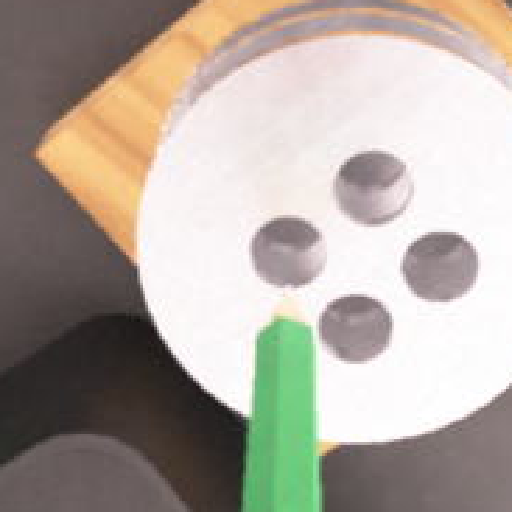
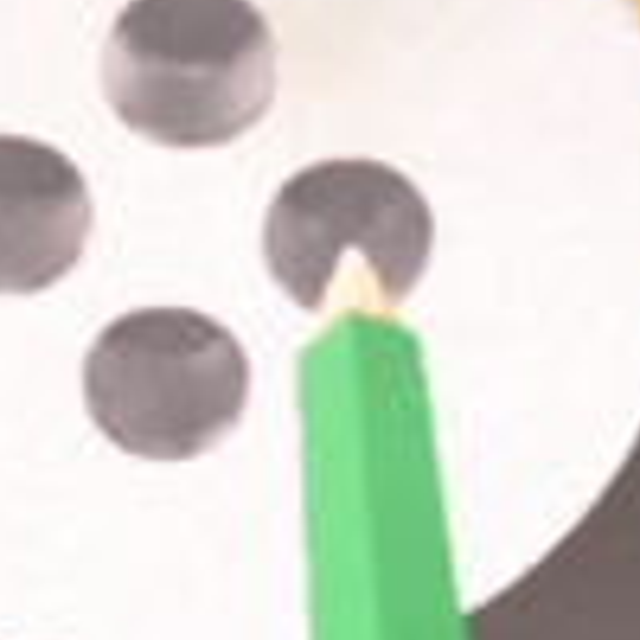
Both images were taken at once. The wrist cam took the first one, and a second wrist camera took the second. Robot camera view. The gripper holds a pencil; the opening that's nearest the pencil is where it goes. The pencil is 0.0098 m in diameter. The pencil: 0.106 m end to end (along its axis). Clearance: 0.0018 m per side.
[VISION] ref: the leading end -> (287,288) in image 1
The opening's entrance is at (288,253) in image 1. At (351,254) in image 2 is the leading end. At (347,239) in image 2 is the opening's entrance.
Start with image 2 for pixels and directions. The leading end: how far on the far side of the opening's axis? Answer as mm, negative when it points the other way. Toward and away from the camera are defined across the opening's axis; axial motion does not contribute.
-2.5
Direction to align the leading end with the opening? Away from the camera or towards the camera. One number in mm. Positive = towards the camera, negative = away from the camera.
-2.5
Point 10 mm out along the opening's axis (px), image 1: (287,276)
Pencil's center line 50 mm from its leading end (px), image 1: (283,440)
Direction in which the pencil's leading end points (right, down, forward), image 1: [0.07, -0.36, 0.93]
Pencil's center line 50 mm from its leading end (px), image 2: (382,584)
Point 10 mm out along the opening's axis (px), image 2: (352,291)
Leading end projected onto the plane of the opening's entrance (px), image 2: (347,208)
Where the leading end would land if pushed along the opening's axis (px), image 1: (288,266)
